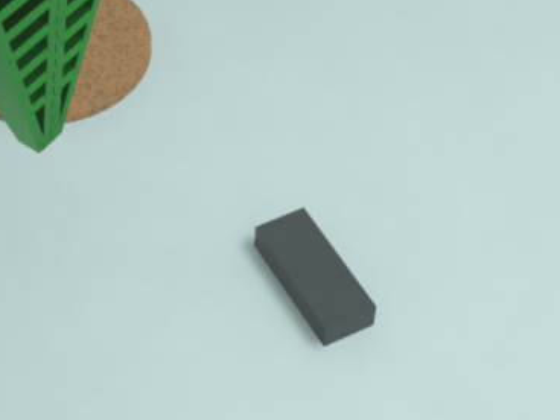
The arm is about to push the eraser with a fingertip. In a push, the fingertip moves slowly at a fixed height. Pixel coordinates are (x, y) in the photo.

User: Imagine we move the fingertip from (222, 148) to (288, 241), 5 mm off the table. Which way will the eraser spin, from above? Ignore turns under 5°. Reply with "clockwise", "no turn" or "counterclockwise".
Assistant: no turn
